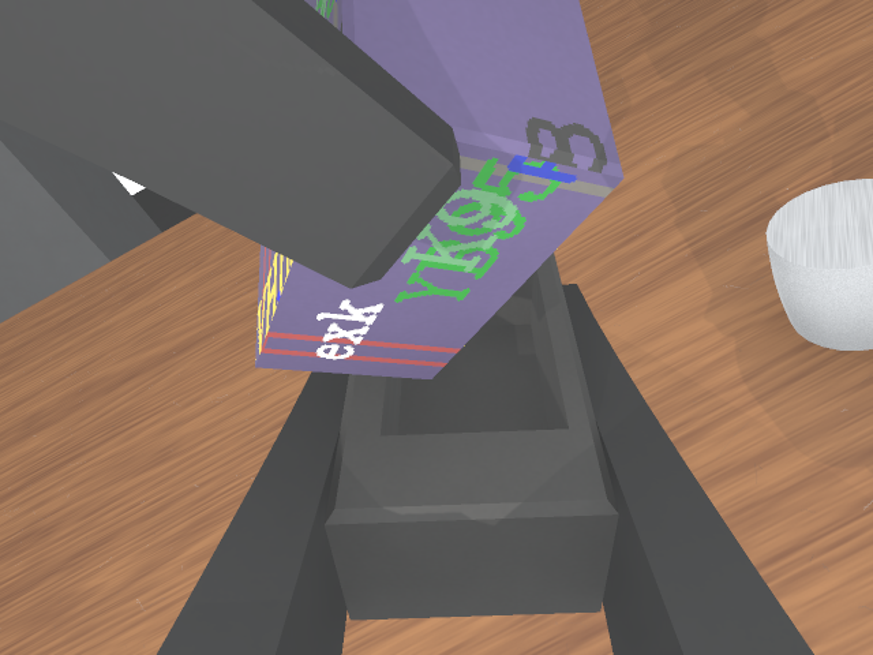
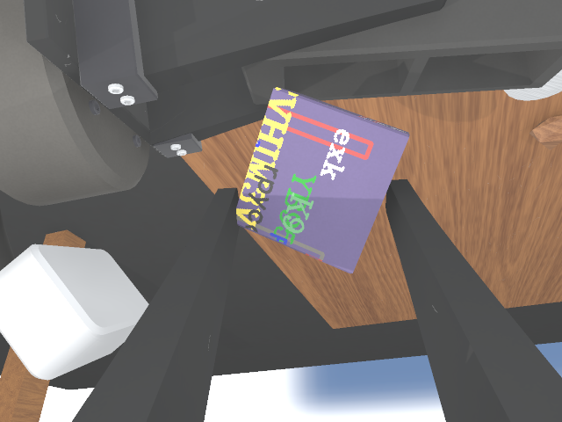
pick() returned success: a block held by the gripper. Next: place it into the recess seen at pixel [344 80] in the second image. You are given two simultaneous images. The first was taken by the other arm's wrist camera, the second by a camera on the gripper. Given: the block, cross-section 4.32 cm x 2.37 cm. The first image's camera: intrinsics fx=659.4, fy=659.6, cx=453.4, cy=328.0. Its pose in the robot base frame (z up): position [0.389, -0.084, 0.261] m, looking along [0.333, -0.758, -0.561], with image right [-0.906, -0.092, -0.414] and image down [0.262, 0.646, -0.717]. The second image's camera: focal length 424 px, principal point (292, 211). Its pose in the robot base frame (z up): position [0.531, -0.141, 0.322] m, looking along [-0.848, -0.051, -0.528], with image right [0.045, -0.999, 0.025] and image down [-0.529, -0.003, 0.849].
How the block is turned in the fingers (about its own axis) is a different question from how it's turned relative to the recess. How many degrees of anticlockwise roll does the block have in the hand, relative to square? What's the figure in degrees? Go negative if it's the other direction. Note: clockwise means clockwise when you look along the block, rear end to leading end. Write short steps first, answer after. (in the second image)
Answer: Across its leading end, its midline runs from (287, 89) to (408, 133)
Square in the fingers, that would run from (284, 89) to (406, 132)
So it's rolled about 14° anticlockwise
Answer: 14
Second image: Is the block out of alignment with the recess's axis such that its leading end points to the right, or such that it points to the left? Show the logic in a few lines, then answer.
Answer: Leading end at (345, 110)
30 mm back along its center line: (314, 196)
If it were straight, that would be at (351, 202)
The difference has a component of 38.0 px to the left
At about 3.08 px/mm, that's 38.0 / 3.08 = 12.3 mm
Its rear end leans asin(12.3 / 30) = 24° that way, so its leading end points to the right
Answer: right
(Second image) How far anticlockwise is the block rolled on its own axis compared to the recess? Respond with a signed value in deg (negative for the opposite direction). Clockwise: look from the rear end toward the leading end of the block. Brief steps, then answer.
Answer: Across its leading end, its midline runs from (287, 89) to (408, 133)
Matched to the recess, that would run from (284, 89) to (407, 132)
So it's rolled about 9° anticlockwise
Answer: 9
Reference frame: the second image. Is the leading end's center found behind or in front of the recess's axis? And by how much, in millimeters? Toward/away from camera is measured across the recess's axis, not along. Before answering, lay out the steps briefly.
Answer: The second image: leading end at (345, 110), recess at (344, 80)
The first image: leading end at (343, 239), recess at (469, 330)
Let g be the gap along the axis, d the offset away from the second image's camera, and s the offset to the right in the second image
s ≈ 0.0 mm
In the second image it looks 9.2 mm out along the axis: 0.9 g + 0.44 d = 9.2
In the first image it looks -18.1 mm across the axis (right is positive): 0.99 d - 0.1 s = -18.1
Solving: g = 19.2 mm, d = -18.3 mm
Answer: in front, 18.3 mm
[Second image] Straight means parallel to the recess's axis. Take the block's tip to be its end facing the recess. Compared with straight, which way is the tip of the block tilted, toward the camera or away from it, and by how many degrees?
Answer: Toward the camera, 24°
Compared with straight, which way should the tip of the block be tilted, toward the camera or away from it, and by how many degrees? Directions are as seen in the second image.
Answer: Away from the camera, 24°
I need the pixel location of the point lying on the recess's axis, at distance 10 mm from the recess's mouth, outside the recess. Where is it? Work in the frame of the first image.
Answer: (467, 280)
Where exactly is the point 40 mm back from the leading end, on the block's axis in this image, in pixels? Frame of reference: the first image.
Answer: (444, 17)
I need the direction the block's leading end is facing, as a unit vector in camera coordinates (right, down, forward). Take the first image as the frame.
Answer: [-0.38, 0.43, 0.81]
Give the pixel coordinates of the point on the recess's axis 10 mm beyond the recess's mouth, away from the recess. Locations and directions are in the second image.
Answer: (345, 106)
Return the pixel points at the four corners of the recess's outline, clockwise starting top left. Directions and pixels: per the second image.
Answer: (279, 66), (415, 58), (399, 92), (285, 99)
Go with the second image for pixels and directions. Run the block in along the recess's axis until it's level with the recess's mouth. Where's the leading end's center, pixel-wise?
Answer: (342, 55)
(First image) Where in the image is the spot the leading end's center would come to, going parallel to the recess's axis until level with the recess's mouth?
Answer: (360, 340)
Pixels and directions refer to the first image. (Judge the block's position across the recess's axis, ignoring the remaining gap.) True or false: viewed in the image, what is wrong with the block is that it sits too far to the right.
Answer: False
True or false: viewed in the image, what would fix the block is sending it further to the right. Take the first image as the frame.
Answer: True
